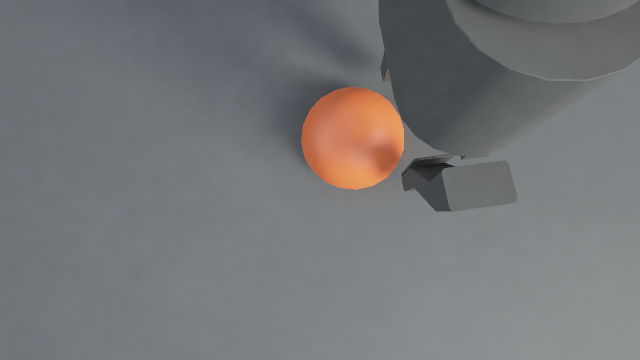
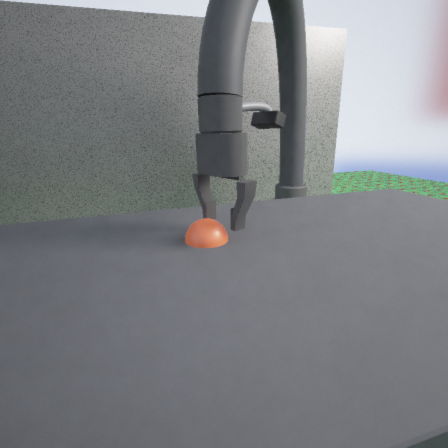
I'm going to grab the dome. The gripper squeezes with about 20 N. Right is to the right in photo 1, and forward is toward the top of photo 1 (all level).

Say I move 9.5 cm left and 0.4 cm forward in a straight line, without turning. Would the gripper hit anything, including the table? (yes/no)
yes
